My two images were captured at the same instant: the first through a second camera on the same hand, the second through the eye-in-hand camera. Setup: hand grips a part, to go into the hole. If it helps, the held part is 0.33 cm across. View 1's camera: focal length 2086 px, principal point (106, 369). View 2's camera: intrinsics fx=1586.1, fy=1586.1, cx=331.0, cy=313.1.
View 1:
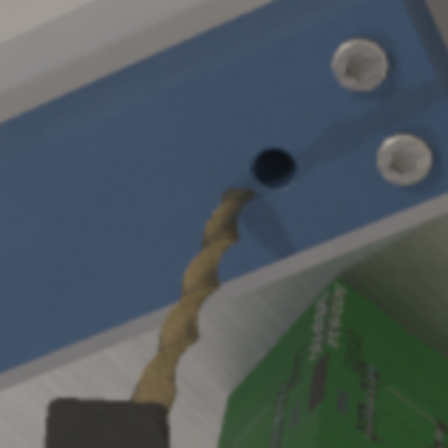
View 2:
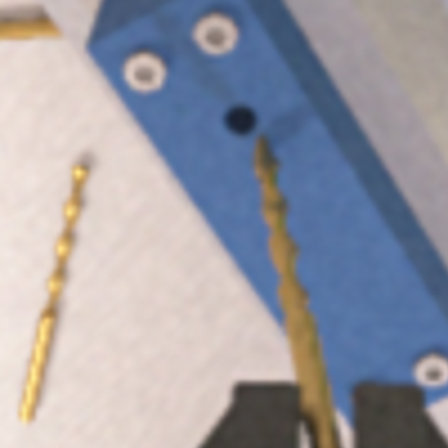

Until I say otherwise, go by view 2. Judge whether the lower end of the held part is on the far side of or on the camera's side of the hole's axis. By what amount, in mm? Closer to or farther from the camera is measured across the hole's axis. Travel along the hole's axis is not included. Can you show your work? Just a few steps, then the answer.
View 2: leading end at (263, 146), hole at (241, 121)
View 1: leading end at (238, 195), hole at (274, 170)
Let g be the gap along the axis, d the offset away from view 2's camera, and s the offset to the right in view 2
s ≈ 2.9 mm
In view 2 it looks 2.5 mm out along the axis: 0.46 g + 0.89 d - 0.02 s = 2.5
In view 1 it looks -2.7 mm across the axis (right is positive): -1.0 d = -2.7
Solving: g = 0.3 mm, d = 2.7 mm
Final answer: Far side, 2.7 mm

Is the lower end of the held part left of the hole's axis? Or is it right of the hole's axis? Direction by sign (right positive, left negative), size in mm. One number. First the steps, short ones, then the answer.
Leading end at (263, 146), hole at (241, 121)
Gap along the axis ≈ 0.4 mm
Pushed straight in, it lands at (263, 144)
Its miss has a component of 25.0 px right
Scale that way ≈ 8.54 px/mm
Offset = 25.0 / 8.54 = 2.9 mm
Final answer: 2.9

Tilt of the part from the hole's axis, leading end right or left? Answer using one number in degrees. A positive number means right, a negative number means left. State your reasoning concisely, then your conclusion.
Leading end at (263, 146)
50 mm back along its center line: (325, 443)
If it were straight, that would be at (239, 403)
The difference has a component of 90.3 px right
At about 10.79 px/mm, that's 90.3 / 10.79 = 8.4 mm
Its tail end leans asin(8.4 / 50) = 10° that way, so its leading end points left
Final answer: -10

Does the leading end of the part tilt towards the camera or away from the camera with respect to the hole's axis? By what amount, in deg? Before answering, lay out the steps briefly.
If it were straight, the part would be seen about 28° from end-on
It's seen about 34° from end-on
Its tail end leans 34 - 28 = 6° away from the camera, so its leading end points towards the camera
Final answer: Towards, 6 degrees
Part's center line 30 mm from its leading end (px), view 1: (161, 377)
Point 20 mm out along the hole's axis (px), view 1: (256, 253)
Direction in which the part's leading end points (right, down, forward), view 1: [0.25, -0.55, 0.80]
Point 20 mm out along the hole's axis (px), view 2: (230, 207)
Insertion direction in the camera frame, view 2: [0.01, -0.56, 0.83]
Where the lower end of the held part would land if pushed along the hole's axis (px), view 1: (239, 193)

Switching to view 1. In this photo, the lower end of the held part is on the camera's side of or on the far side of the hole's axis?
Far side

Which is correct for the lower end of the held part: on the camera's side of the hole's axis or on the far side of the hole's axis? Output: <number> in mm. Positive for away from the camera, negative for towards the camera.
3.0
